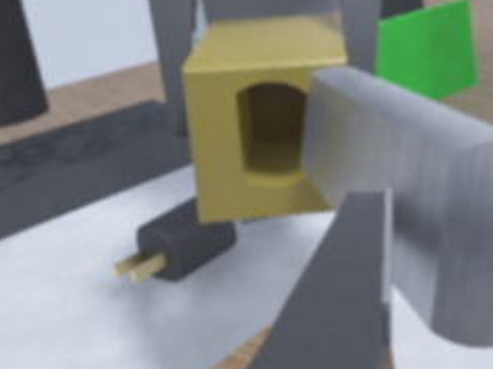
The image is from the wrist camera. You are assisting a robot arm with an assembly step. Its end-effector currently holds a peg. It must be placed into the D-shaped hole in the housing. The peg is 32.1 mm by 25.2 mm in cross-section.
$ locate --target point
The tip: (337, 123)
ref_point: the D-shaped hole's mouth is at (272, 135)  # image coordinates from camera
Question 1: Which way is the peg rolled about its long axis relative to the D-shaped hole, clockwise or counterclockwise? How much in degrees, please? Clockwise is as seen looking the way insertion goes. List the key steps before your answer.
Across its tip, its midline runs from (330, 179) to (343, 66)
Matched to the D-shaped hole, that would run from (341, 178) to (333, 66)
So it's rolled about 11° clockwise
=> Clockwise, 11°

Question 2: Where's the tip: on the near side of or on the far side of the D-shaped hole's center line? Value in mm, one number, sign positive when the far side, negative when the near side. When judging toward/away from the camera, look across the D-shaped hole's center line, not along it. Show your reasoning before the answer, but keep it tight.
Tip at (337, 123), D-shaped hole at (272, 135)
Gap along the axis ≈ 9.4 mm
Pushed straight in, it lands at (335, 114)
Its miss has a component of 19.1 px to the near side
Scale that way ≈ 3.3 px/mm
Offset = 19.1 / 3.3 = 5.8 mm
=> -5.8

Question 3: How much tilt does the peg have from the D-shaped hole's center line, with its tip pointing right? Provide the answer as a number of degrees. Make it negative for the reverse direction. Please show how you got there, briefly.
Tip at (337, 123)
50 mm back along its center line: (387, 161)
If it were straight, that would be at (348, 188)
The difference has a component of 39.3 px right
At about 4.56 px/mm, that's 39.3 / 4.56 = 8.6 mm
Its back end leans asin(8.6 / 50) = 10° that way, so its tip points left
=> -10

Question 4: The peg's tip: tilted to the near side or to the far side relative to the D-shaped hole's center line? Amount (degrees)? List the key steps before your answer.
Tip at (337, 123)
50 mm back along its center line: (387, 161)
If it were straight, that would be at (348, 188)
The difference has a component of 23.2 px to the near side
At about 4.31 px/mm, that's 23.2 / 4.31 = 5.4 mm
Its back end leans asin(5.4 / 50) = 6° that way, so its tip points to the far side
=> Far side, 6°

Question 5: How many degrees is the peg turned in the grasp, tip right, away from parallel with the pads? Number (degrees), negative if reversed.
-17
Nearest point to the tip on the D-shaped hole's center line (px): (271, 145)
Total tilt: 12°
